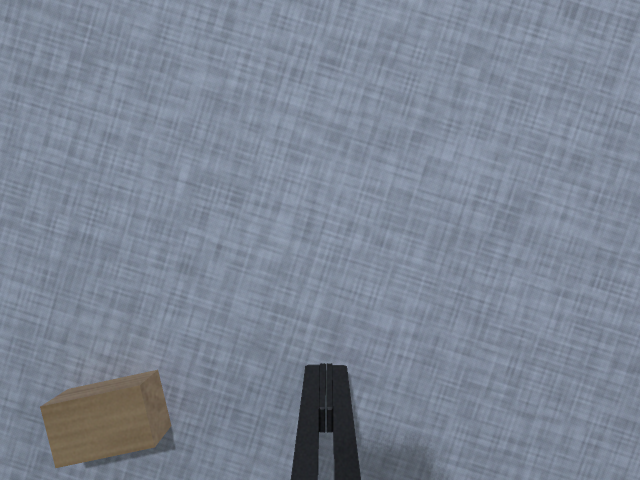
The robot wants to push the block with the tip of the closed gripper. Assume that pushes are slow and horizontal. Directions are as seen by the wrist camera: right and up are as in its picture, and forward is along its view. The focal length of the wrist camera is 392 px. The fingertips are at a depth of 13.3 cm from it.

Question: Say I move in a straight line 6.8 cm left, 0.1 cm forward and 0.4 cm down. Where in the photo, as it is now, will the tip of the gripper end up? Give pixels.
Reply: (127, 385)

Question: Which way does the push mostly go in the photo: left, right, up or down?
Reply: left

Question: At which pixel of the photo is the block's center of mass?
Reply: (109, 416)

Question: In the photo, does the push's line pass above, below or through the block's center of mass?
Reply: Above it

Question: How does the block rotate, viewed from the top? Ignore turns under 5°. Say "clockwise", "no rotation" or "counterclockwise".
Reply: counterclockwise
